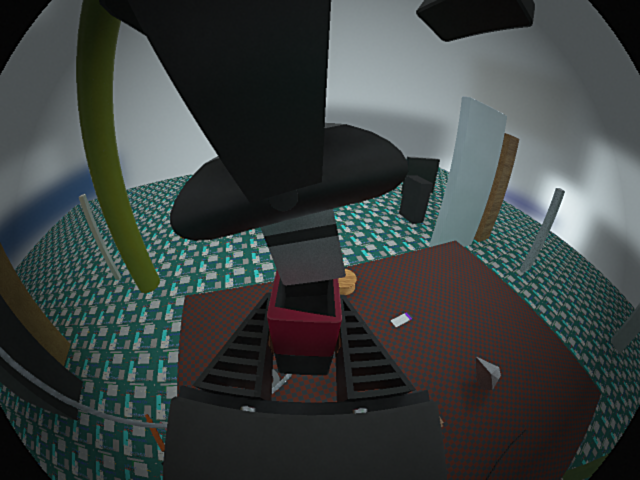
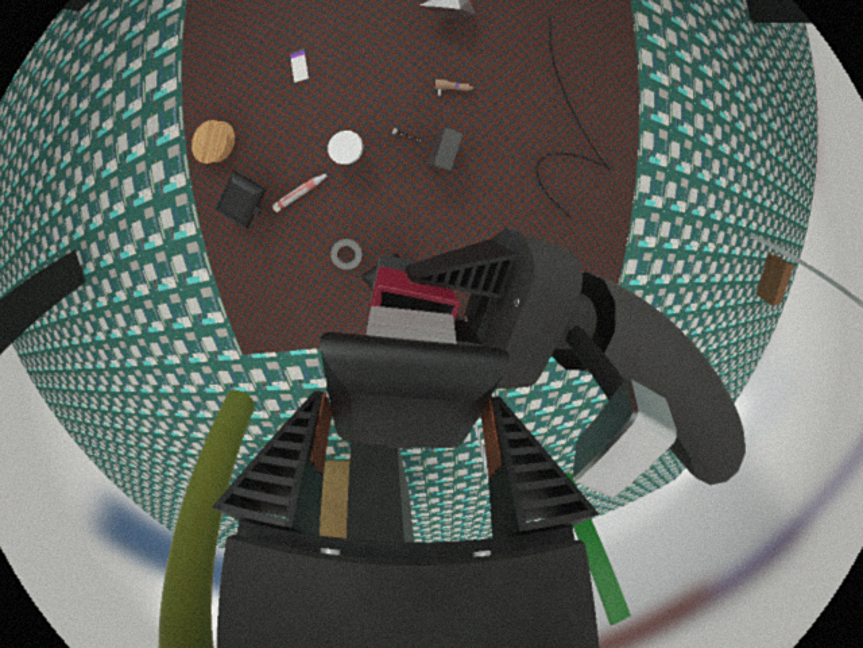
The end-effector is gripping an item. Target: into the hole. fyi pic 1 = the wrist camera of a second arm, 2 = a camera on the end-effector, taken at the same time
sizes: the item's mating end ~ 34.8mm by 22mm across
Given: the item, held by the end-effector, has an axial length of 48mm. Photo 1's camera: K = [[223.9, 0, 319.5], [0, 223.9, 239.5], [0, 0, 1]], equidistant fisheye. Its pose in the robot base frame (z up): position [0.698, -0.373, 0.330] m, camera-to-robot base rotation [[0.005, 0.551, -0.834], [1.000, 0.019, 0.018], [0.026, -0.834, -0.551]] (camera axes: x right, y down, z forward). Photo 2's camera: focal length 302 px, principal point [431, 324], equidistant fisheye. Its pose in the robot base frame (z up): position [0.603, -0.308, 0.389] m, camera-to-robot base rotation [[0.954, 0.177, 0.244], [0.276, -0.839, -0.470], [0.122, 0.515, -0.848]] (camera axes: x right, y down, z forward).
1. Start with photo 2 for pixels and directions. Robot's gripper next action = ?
Swing the item's back end 7° right and 14° to the near side, pivoting on its leading end. Twist it 7° clockwise, as seen from its back end. Move the item 2.3 mm right and 2.2 mm to the far side. Then push it straight in.
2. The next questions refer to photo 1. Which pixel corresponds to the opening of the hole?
[306, 282]
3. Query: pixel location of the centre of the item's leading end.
[310, 257]
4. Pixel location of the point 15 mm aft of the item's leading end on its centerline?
[301, 225]
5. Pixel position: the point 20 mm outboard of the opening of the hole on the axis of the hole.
[307, 243]
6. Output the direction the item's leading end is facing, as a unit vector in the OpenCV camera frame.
[0.21, 0.83, 0.52]
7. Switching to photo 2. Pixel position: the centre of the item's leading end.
[409, 327]
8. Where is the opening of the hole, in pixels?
[413, 319]
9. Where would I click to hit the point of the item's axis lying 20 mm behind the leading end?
[408, 362]
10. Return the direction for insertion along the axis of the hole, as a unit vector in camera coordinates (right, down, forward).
[-0.13, -0.48, 0.87]
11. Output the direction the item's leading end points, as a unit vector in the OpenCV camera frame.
[-0.03, -0.69, 0.72]
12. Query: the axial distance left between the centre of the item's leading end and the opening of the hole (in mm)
11.1 mm
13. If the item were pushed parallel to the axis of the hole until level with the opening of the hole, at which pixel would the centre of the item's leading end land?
[407, 316]
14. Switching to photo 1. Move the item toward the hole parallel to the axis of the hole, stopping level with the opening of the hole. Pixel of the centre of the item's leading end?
[309, 277]
